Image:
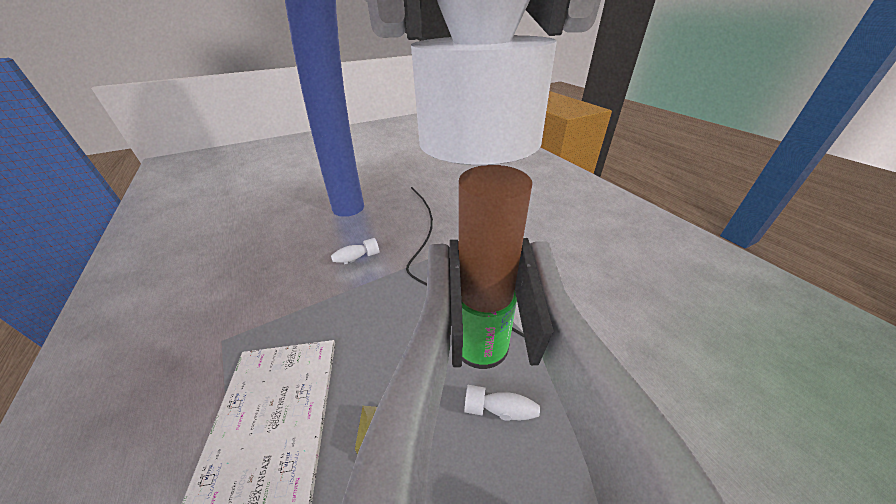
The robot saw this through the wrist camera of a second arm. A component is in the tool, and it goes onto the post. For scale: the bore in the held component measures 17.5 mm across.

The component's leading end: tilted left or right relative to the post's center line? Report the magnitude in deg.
1° right
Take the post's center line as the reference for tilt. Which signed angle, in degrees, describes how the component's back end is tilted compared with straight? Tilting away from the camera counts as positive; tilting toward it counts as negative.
+2°
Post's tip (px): (495, 180)
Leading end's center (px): (479, 141)
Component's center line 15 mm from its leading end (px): (481, 62)
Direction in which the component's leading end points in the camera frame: [0.03, 0.79, 0.62]
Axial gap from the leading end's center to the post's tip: 8.9 mm
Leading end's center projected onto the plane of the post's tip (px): (477, 179)
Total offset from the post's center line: 4.1 mm
